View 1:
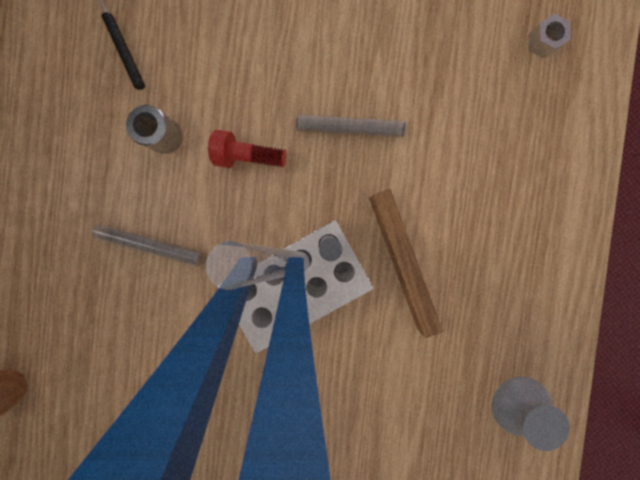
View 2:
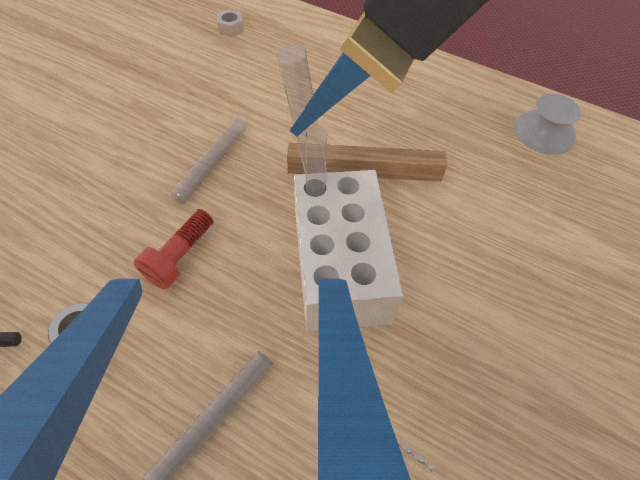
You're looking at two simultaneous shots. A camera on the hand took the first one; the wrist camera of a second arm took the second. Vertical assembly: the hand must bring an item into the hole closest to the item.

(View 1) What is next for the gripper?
Swing the item's back end 7° right and 6° down in the image, pivoting on its tip. Shift the item 1 mm left and 2 mm down in the image. Then guide it straight in.
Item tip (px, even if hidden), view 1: [299, 262]
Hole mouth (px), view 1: [301, 259]
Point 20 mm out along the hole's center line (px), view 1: [298, 263]
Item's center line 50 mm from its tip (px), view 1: [275, 263]
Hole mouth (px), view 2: [318, 215]
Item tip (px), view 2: [317, 178]
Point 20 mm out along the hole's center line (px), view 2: [319, 197]
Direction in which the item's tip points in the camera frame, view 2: [0.12, 0.48, 0.87]
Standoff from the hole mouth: 35 mm
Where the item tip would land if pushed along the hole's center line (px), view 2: [316, 212]
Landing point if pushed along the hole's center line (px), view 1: [303, 256]
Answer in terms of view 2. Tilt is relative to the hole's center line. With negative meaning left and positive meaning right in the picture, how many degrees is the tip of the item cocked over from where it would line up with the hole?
8°
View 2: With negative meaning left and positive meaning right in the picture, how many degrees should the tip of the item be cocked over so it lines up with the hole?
-8°
